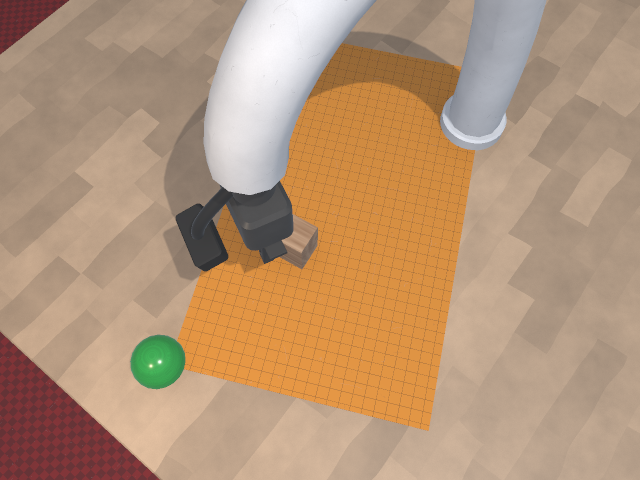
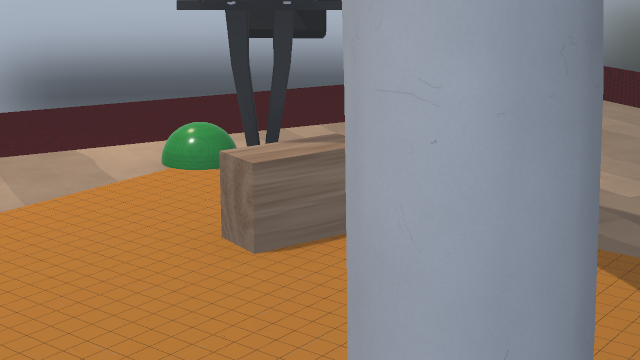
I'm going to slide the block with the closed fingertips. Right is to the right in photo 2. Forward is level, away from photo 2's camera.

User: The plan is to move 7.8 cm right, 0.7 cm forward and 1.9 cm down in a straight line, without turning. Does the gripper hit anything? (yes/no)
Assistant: yes
